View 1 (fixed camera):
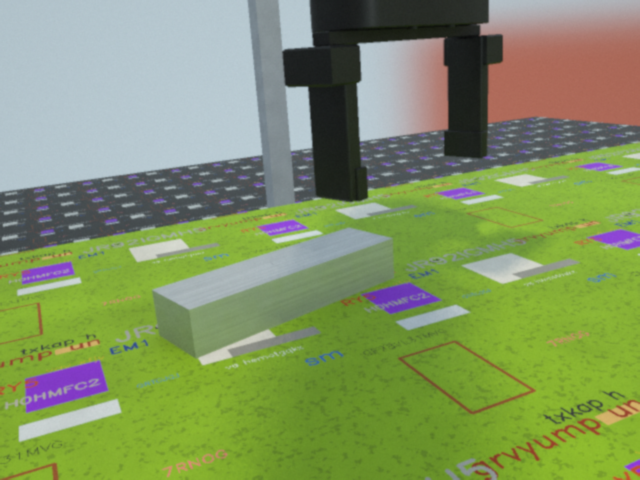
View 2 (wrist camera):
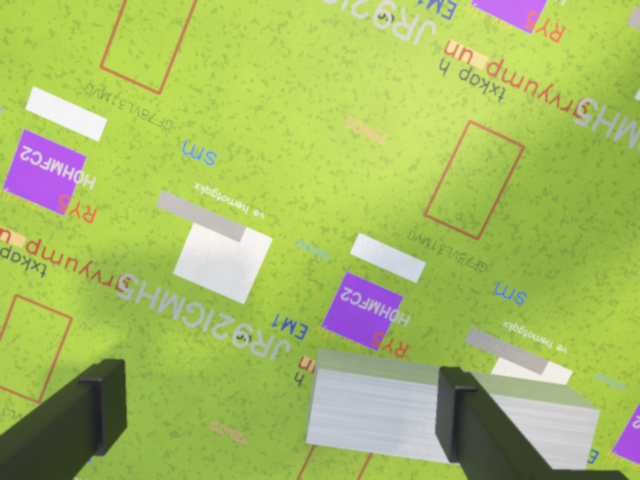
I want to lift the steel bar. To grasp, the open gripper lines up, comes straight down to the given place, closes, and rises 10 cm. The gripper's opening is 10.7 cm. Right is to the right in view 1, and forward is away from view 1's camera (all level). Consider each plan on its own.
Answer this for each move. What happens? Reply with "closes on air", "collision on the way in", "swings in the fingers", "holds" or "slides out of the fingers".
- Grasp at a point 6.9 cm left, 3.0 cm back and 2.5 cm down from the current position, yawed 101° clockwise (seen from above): closes on air
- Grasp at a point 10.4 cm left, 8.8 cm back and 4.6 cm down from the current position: collision on the way in
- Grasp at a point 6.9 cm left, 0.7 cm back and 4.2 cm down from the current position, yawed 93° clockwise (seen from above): holds
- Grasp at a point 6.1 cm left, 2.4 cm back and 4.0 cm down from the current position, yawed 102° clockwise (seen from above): holds
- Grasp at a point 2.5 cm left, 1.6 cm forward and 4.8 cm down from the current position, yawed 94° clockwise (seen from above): swings in the fingers
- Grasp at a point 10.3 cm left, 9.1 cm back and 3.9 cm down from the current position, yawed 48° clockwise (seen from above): slides out of the fingers
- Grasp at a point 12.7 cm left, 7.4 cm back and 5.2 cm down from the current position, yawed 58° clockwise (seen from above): slides out of the fingers
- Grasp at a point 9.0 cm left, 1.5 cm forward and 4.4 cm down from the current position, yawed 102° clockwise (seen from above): collision on the way in
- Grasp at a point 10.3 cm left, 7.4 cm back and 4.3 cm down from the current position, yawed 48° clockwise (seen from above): slides out of the fingers
